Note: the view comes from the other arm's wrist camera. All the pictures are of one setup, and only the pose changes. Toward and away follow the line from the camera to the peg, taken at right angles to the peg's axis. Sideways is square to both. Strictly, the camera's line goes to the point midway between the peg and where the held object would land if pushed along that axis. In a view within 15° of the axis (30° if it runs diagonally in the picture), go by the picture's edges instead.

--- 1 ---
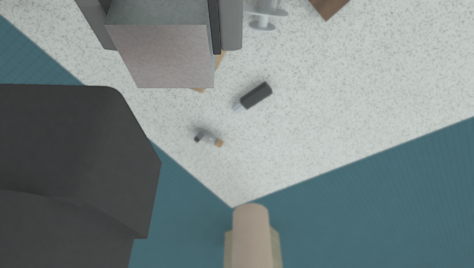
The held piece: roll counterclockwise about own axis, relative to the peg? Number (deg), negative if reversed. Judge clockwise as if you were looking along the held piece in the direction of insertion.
0.0

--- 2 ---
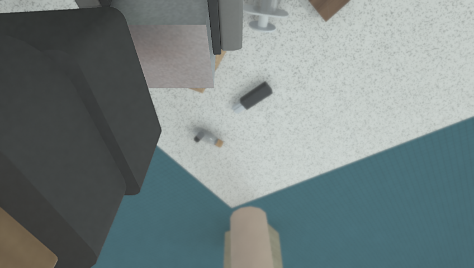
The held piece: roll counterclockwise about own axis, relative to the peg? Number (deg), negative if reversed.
3.6

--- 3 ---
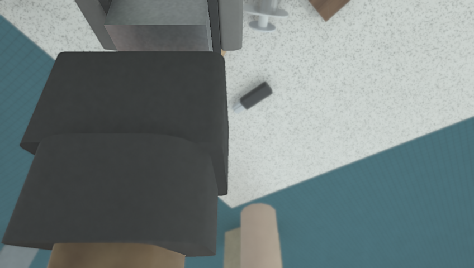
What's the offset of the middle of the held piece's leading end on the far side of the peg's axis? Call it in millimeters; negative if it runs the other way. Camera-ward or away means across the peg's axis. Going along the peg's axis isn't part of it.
0.0
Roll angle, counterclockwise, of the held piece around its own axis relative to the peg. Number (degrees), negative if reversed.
0.0
